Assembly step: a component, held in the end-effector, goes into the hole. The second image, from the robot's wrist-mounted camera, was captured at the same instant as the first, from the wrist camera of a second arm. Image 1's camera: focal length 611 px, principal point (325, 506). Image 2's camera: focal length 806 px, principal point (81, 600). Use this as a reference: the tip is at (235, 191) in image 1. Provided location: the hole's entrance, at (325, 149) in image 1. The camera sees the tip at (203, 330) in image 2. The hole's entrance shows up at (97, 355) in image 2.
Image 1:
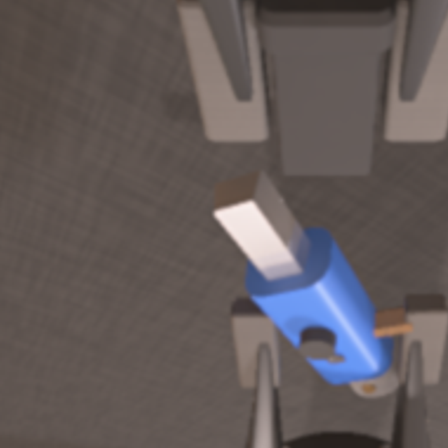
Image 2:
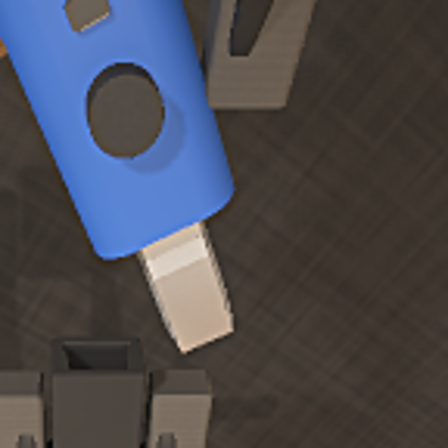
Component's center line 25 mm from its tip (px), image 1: (300, 279)
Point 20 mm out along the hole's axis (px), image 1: (325, 236)
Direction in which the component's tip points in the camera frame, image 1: [-0.41, -0.27, -0.87]
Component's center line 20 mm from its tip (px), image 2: (158, 205)
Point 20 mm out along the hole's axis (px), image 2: (100, 225)
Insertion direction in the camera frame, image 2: [-0.01, 0.64, 0.77]
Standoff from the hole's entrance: 5.9 mm
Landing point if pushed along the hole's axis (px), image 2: (198, 365)
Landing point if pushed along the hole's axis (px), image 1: (229, 163)

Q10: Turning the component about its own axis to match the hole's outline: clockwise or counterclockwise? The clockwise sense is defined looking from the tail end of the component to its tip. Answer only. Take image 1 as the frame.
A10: Clockwise

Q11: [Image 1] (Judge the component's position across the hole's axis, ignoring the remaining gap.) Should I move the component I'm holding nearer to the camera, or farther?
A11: I should move it farther.

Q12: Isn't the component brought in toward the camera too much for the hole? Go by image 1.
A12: Yes

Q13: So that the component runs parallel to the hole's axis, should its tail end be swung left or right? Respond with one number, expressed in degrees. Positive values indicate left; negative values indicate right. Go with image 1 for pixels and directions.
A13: 23.7

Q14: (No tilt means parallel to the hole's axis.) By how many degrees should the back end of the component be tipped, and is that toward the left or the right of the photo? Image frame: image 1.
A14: 23.7°, toward the left.

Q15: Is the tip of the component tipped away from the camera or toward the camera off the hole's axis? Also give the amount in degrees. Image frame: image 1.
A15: 4.0° away

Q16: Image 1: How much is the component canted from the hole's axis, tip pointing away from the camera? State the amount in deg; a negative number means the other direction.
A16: 4.0
